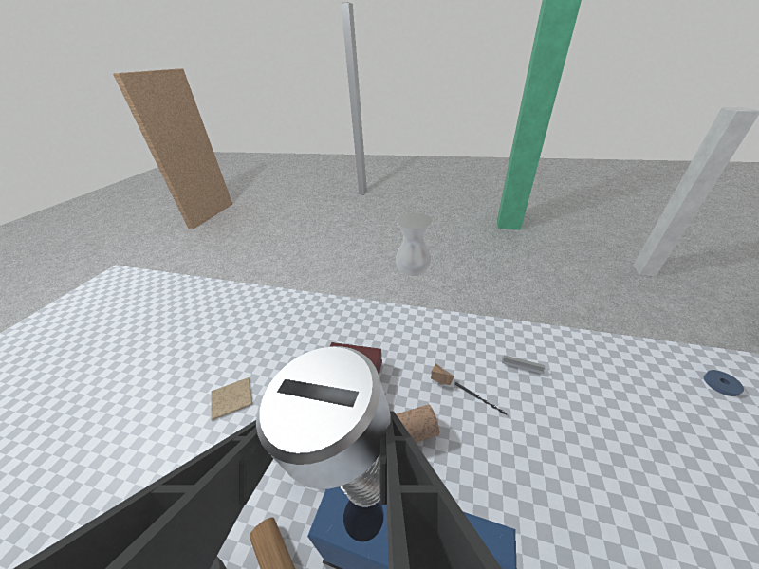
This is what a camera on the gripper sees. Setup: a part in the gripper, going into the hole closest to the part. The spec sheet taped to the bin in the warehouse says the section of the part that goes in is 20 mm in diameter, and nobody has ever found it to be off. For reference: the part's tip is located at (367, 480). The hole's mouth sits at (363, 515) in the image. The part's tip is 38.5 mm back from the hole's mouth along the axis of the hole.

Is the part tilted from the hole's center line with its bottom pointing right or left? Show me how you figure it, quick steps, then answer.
Bottom at (367, 480)
50 mm back along its center line: (333, 422)
If it were straight, that would be at (355, 421)
The difference has a component of 21.8 px left
At about 3.1 px/mm, that's 21.8 / 3.1 = 7.0 mm
Its back end leans asin(7.0 / 50) = 8° that way, so its bottom points right
Final answer: Right
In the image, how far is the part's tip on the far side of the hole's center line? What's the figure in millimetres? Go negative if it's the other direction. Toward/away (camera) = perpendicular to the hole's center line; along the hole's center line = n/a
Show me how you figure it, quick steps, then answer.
Bottom at (367, 480), hole at (363, 515)
Gap along the axis ≈ 38.5 mm
Pushed straight in, it lands at (372, 510)
Its miss has a component of 1.9 px to the far side
Scale that way ≈ 2.34 px/mm
Offset = 1.9 / 2.34 = 0.8 mm
Final answer: 0.8
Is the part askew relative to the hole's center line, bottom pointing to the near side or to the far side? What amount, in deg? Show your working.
If it were straight, the part would be seen about 20° from end-on
It's seen about 23° from end-on
Its back end leans 23 - 20 = 3° to the far side, so its bottom points to the near side
Final answer: Near side, 3°
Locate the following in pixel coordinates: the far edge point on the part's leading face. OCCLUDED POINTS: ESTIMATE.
(362, 459)
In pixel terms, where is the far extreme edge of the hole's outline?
(358, 493)
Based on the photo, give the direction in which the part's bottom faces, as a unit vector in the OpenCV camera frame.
[0.20, 0.78, 0.60]
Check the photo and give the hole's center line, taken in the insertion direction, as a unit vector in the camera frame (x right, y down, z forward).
[0.05, 0.79, 0.61]
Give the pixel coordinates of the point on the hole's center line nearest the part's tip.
(356, 486)
